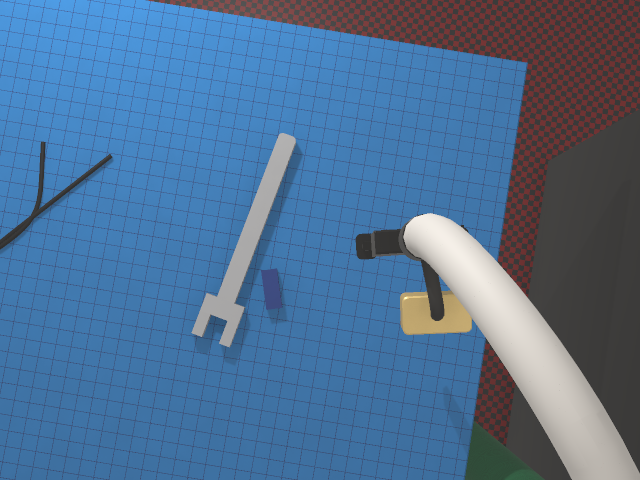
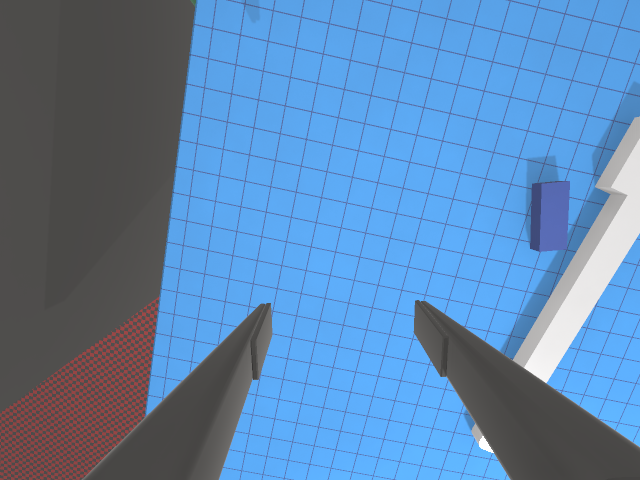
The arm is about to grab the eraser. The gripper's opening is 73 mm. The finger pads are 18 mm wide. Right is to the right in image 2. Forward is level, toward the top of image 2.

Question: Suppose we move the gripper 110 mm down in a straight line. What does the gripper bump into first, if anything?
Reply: The table
